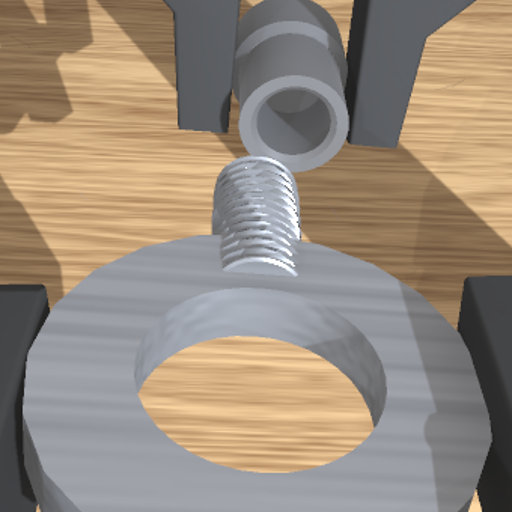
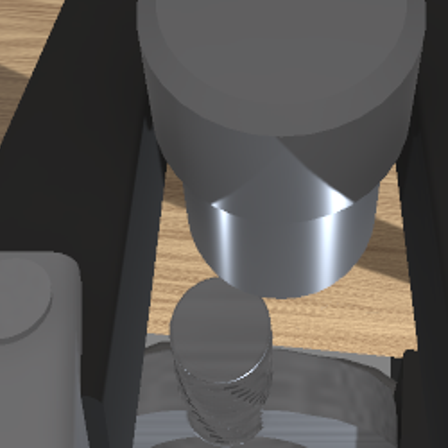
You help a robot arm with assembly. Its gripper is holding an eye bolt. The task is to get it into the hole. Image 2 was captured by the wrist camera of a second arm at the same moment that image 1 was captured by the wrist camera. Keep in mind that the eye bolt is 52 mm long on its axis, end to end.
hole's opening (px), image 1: (294, 125)
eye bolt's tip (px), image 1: (255, 188)
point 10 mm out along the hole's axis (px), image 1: (297, 161)
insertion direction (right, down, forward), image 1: [-0.04, -0.49, 0.87]
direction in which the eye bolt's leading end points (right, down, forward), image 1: [-0.04, -0.49, 0.87]
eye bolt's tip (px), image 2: (220, 326)
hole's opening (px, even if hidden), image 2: (281, 201)
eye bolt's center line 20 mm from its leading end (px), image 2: (227, 397)
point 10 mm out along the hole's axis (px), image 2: (281, 254)
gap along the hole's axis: 20.8 mm
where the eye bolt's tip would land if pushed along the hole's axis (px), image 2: (209, 228)
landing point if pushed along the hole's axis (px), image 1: (254, 107)
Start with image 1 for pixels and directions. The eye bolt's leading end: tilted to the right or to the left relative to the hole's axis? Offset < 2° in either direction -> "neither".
neither
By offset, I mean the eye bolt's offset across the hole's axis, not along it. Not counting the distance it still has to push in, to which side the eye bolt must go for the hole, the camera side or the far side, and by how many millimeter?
To the far side, 3.1 mm.
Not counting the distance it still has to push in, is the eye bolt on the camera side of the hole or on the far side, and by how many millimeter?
On the camera side, 3.1 mm.
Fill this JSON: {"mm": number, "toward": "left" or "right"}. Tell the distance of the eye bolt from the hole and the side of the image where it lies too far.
{"mm": 5.3, "toward": "left"}
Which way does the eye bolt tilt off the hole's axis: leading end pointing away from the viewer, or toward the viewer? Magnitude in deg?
0°
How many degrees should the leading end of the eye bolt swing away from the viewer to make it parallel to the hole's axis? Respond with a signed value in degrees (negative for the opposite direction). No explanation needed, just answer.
0
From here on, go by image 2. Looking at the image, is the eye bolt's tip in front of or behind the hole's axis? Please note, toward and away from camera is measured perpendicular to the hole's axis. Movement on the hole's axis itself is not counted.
in front
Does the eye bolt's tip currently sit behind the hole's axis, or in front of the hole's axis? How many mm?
in front, 1.8 mm
